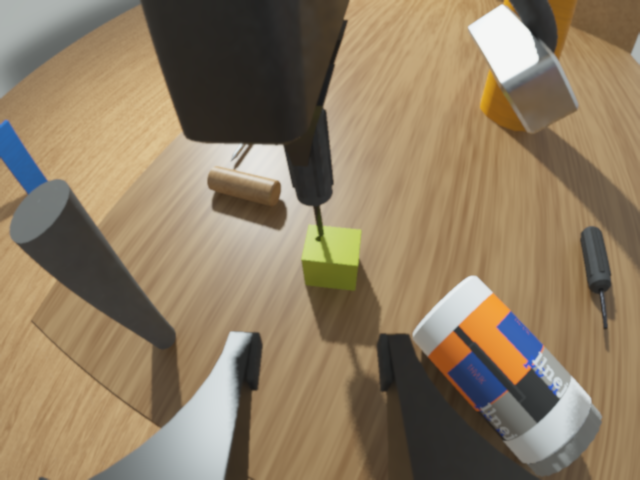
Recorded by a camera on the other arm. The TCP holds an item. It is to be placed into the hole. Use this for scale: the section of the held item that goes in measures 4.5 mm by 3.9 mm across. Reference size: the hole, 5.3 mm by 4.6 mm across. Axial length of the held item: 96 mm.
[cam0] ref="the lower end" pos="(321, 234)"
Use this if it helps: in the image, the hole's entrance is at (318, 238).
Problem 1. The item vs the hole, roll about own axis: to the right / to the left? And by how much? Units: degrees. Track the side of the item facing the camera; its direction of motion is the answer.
Unclear from this view: somewhere between 35 degrees left and 7 degrees right. A closer look or another angle would help.
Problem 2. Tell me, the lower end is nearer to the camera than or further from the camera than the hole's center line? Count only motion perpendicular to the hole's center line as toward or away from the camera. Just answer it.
further
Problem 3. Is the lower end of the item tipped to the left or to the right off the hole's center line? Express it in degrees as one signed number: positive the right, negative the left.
4
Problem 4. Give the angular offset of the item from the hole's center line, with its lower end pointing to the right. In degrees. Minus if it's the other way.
4
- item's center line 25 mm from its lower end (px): (316, 208)
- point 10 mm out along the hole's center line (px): (317, 229)
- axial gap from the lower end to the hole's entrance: 1.2 mm
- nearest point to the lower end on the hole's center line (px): (318, 237)
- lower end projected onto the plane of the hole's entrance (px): (321, 235)
